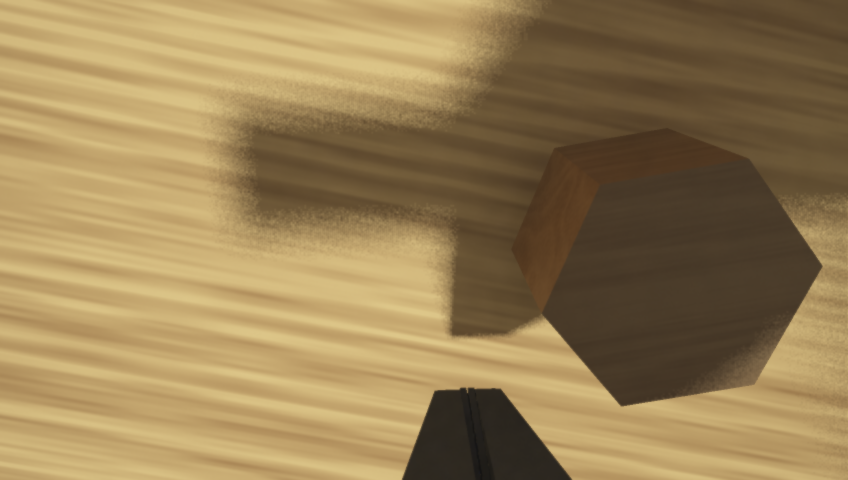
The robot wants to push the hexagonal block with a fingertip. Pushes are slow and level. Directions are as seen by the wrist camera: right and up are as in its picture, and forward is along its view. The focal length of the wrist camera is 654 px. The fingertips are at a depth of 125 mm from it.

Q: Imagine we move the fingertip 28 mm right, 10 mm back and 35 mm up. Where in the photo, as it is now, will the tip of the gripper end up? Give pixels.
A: [629, 214]

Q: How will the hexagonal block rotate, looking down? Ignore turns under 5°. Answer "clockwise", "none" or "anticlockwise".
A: clockwise

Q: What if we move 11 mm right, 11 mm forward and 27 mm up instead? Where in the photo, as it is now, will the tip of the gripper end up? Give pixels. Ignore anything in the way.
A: [518, 253]
